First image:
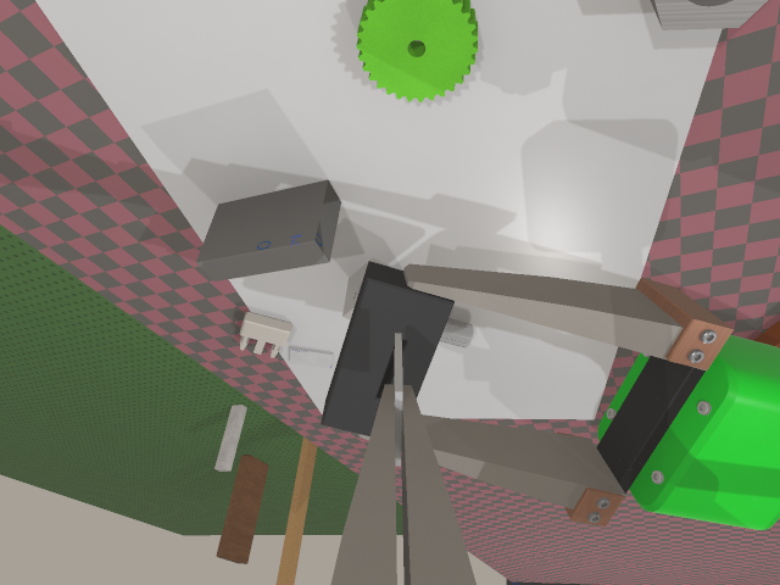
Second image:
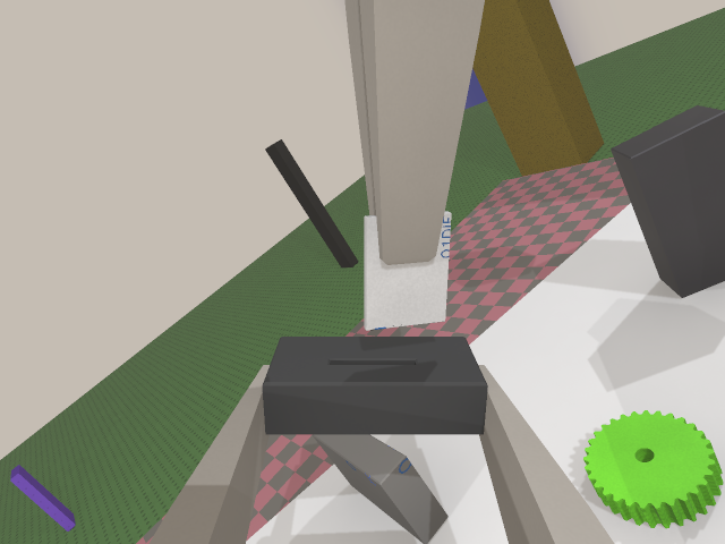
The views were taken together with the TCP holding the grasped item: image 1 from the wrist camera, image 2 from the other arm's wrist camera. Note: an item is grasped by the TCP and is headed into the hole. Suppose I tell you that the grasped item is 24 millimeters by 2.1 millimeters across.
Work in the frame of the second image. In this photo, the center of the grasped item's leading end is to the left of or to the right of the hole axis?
Right

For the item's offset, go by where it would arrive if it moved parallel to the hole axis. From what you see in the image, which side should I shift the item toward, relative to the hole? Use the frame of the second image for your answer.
The left

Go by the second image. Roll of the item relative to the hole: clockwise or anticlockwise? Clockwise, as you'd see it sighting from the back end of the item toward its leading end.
Anticlockwise

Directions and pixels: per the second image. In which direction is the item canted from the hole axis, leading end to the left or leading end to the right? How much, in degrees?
Left, 0.1 deg

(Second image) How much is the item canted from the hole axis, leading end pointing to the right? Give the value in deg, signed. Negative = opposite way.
-0.1

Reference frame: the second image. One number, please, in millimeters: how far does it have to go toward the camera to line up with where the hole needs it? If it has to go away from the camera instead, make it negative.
+1.1 mm

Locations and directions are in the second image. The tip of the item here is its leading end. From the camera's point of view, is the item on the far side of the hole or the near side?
The far side
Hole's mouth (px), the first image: x=390, y=370
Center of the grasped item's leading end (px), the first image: x=397, y=366
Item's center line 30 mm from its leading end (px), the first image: x=397, y=425
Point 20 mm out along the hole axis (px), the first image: x=390, y=405
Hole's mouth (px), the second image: x=372, y=361
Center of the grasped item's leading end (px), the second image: x=405, y=324
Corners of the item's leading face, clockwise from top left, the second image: x=364, y=328, x=442, y=319, x=445, y=321, x=366, y=331
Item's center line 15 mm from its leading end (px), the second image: x=406, y=274
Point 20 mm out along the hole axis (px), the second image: x=373, y=297
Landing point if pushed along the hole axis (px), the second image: x=404, y=360
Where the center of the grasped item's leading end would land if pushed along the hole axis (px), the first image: x=397, y=348

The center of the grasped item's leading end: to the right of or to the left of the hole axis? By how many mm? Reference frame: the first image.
Right, 2.2 mm

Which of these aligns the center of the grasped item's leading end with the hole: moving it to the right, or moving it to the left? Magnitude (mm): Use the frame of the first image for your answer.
Left, 2.2 mm

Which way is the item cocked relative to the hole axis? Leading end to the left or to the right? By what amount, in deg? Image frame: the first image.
Right, 0.3 deg
